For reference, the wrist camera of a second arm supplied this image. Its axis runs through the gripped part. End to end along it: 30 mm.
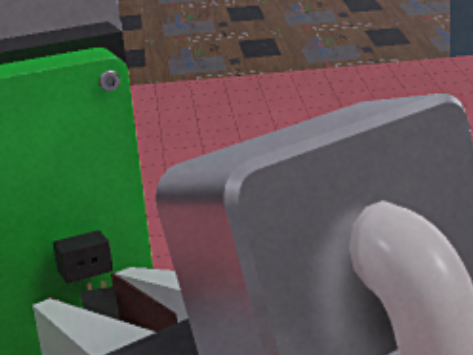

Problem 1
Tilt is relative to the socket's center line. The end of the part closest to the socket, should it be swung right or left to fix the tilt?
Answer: It should be swung left.

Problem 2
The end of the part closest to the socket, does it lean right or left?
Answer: It leans right.

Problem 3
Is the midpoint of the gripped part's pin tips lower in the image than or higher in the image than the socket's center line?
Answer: lower

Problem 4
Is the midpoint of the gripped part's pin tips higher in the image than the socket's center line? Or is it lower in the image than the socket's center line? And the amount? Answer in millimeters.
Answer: lower, 2 mm

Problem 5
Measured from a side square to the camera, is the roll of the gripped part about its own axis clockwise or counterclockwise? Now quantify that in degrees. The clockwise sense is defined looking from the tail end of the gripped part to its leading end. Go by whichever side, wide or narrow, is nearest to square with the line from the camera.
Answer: Hard to tell from this view: probably between 6° clockwise and 23° counterclockwise. A closer look or another angle would help.

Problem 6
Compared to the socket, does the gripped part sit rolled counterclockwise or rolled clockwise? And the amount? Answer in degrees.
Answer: Hard to tell from this view: somewhere between 24° clockwise and 4° counterclockwise. A closer look or another angle would help.
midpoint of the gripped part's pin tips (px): [96, 284]
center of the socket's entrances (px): [87, 262]
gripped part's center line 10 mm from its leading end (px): [99, 303]
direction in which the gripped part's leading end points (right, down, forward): [-0.27, -0.44, 0.86]
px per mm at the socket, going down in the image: 3.5
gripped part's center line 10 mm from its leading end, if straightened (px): [109, 300]
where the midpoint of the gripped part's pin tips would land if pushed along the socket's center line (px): [85, 270]
